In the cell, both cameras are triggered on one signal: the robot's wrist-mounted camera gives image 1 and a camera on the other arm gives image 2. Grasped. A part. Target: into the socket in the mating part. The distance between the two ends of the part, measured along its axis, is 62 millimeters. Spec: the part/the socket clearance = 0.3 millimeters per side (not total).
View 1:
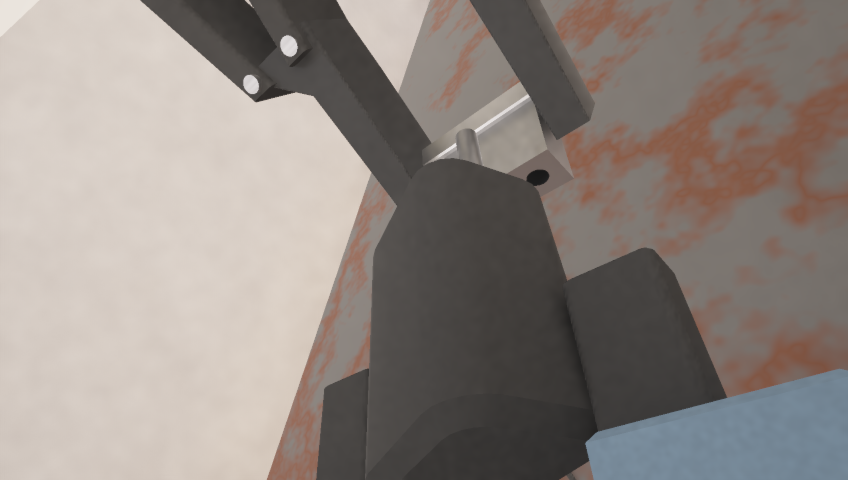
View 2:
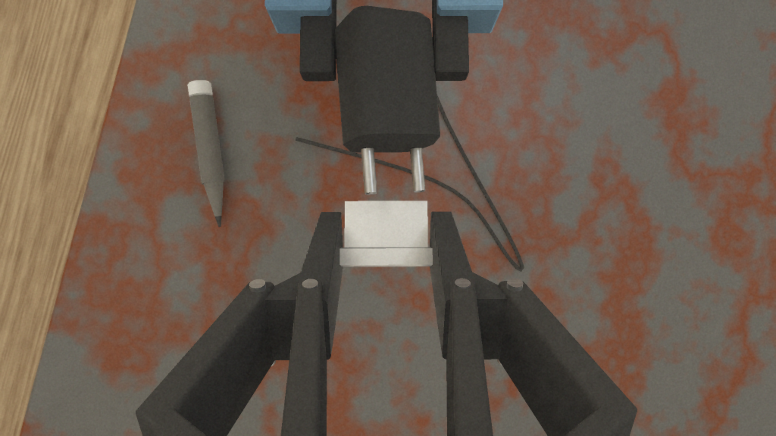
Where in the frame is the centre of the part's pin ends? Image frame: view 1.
(445, 172)
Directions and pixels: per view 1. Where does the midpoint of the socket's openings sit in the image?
(501, 198)
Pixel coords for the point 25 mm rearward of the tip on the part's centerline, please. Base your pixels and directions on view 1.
(456, 259)
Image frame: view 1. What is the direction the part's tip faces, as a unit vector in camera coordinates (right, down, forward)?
[-0.05, -0.71, 0.70]
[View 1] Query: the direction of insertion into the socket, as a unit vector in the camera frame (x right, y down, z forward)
[-0.04, -0.78, 0.62]
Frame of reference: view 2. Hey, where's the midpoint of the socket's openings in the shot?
(386, 203)
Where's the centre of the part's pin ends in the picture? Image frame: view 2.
(395, 193)
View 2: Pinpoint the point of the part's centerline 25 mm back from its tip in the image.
(390, 122)
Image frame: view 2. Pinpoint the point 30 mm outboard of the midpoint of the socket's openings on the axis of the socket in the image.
(385, 126)
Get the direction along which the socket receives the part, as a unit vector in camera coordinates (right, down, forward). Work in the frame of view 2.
[0.00, 0.99, -0.11]
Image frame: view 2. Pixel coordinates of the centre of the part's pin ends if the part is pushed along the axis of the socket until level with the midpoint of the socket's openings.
(395, 196)
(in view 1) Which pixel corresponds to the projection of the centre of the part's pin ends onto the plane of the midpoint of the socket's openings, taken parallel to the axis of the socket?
(445, 167)
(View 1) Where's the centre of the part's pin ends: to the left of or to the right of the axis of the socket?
left
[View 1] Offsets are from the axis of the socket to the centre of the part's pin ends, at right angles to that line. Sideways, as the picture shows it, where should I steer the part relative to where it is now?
Further right
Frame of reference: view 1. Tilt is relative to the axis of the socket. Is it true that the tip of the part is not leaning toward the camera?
Yes
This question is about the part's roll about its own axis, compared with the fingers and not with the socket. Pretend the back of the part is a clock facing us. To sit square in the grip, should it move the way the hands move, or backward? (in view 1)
It should move the way the hands move, 25.5°.
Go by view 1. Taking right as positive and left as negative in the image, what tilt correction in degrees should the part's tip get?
1.5°
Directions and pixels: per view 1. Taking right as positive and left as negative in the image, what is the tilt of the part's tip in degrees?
-1.5°
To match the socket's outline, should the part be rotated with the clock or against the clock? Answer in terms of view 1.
with
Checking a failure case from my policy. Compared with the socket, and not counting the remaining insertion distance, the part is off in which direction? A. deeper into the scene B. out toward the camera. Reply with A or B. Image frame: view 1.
B
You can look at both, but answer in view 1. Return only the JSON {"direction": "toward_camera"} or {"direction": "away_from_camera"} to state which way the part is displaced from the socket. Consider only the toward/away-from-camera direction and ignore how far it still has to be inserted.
{"direction": "toward_camera"}
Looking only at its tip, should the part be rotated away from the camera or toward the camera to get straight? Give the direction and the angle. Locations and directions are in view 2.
Toward the camera, 4.4°
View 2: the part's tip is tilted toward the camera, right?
no
